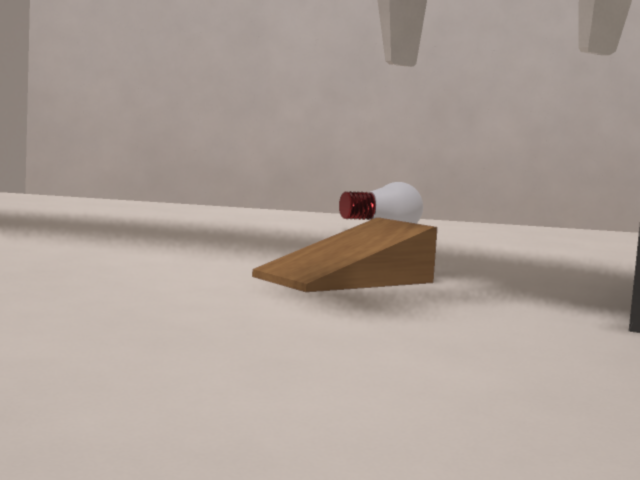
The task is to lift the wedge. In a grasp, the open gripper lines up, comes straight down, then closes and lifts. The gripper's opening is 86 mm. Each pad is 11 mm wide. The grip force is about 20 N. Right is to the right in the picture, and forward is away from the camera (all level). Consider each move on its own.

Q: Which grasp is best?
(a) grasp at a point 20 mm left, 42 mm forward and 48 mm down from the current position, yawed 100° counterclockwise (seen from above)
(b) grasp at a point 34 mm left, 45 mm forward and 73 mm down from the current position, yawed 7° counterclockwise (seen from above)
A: (b)

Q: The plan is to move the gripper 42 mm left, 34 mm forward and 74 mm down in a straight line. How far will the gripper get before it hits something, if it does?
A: All the way

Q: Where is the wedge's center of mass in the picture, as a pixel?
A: (361, 259)

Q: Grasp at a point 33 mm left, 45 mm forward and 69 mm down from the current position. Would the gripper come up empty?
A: No

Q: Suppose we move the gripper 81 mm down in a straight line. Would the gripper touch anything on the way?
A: Yes.

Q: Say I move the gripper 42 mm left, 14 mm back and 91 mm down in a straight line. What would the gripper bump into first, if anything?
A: The wedge
